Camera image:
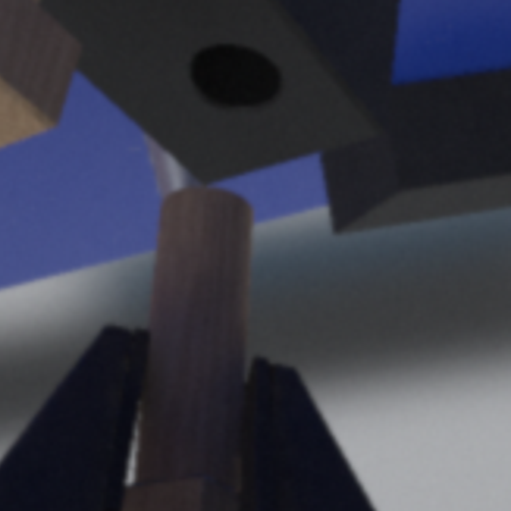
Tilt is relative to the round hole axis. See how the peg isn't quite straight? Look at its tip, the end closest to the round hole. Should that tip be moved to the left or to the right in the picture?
Right
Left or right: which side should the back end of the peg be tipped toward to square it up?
Left
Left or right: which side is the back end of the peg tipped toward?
Right
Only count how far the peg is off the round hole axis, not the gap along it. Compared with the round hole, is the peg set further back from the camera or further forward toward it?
Further back
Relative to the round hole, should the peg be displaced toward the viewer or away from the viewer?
Toward the viewer
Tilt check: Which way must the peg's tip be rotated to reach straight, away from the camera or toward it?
The tip must be rotated 2° away from the camera.
